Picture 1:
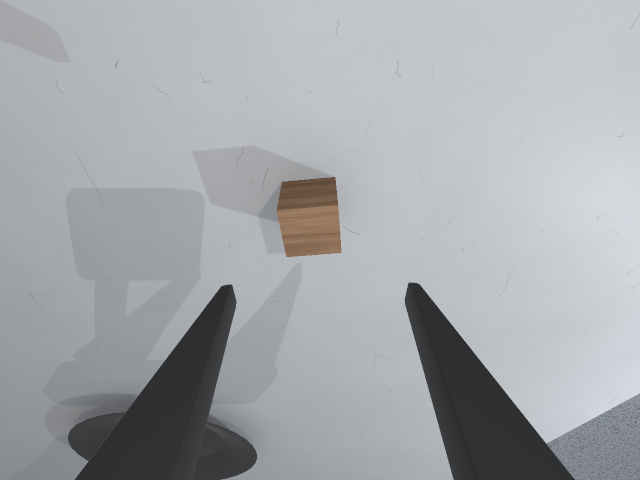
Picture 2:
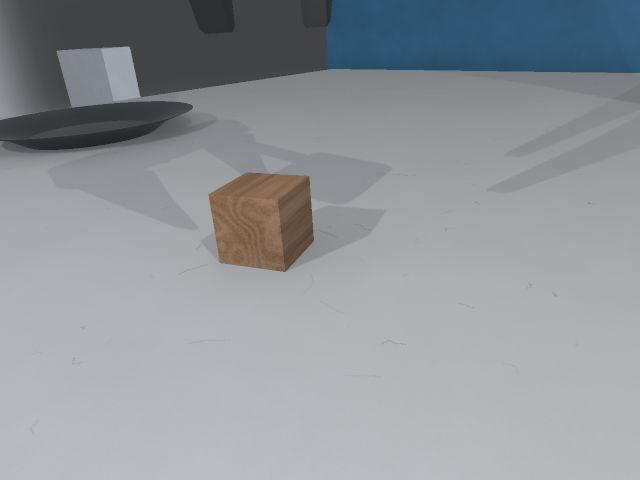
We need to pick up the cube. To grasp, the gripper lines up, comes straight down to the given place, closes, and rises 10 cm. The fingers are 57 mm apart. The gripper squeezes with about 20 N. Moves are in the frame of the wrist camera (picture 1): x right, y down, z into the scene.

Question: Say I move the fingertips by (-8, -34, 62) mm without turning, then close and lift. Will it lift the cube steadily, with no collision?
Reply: Yes.

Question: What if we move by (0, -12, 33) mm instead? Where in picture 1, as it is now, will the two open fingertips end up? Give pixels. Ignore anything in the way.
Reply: (254, 253) and (385, 252)

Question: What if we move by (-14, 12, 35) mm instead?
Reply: (224, 307) and (353, 305)

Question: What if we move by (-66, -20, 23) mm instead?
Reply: (86, 234) and (227, 233)

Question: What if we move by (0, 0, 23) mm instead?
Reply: (250, 283) and (390, 282)

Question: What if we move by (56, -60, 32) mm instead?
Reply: (384, 143) and (516, 141)

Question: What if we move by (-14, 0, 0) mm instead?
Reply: (192, 293) and (364, 291)

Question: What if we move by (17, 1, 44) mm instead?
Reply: (296, 280) and (417, 279)
